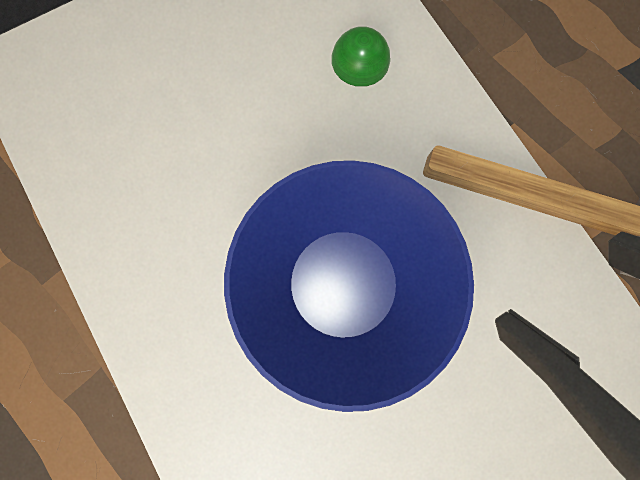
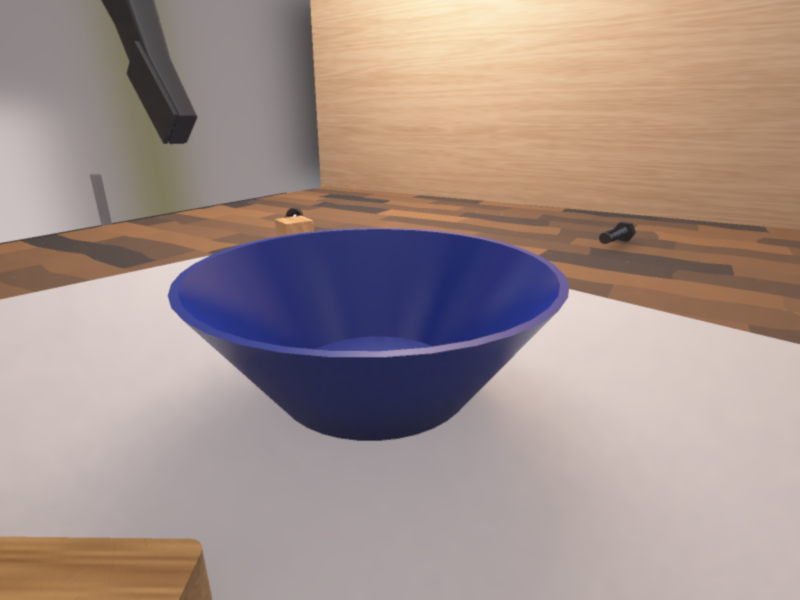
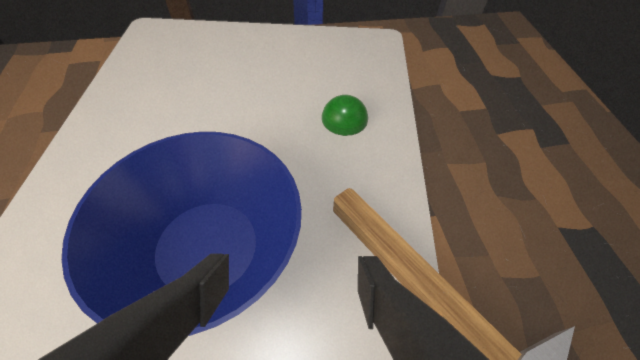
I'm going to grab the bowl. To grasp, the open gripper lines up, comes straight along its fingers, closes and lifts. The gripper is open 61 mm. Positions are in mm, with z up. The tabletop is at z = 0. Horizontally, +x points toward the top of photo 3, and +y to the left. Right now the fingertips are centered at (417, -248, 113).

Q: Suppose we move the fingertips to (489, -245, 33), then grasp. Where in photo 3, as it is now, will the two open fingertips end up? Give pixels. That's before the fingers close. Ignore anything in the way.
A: (260, 219) and (337, 220)

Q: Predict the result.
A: It swings in the fingers, since they grip too far from its center of mass.

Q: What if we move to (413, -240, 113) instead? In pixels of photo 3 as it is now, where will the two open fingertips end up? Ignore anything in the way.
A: (212, 278) and (342, 280)

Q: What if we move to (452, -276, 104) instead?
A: (292, 215) and (401, 217)

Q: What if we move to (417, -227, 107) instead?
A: (189, 275) and (313, 276)

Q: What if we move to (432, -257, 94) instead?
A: (258, 256) and (369, 258)

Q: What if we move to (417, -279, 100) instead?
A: (295, 280) and (414, 282)

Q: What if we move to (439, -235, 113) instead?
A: (211, 229) and (330, 231)

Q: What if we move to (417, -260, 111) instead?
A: (256, 273) and (382, 275)
